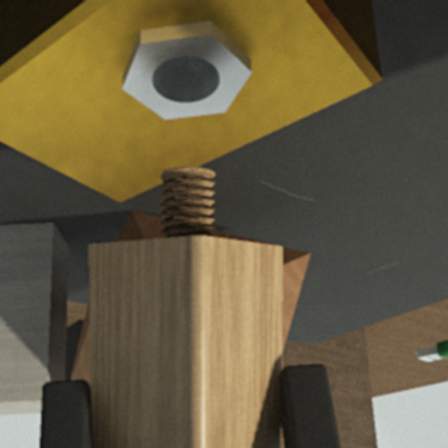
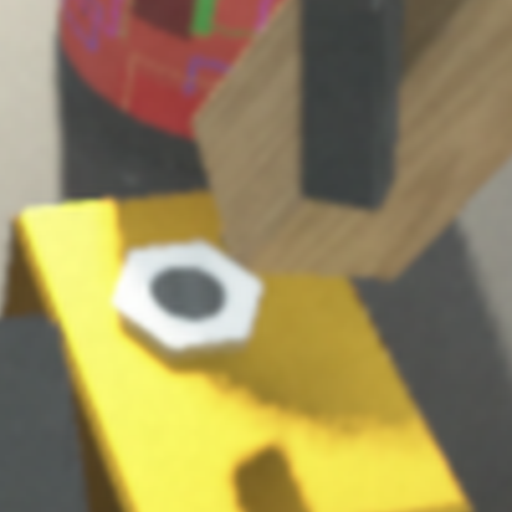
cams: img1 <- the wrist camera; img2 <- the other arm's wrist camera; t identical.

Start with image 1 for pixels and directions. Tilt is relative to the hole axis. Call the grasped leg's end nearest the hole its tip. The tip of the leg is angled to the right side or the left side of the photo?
It is angled to the right side.

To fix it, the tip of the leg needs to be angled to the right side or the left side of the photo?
It needs to be angled to the left side.

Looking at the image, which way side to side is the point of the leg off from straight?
Right

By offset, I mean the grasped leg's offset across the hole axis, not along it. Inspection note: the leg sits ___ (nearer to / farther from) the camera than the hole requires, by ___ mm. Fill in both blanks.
Farther from, 6 mm

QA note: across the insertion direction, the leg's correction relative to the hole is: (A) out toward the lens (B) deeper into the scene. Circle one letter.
A

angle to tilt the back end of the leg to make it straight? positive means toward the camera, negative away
+20°

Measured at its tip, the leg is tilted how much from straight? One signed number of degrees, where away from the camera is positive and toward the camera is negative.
-20°

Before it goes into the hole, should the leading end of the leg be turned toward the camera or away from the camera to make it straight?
away
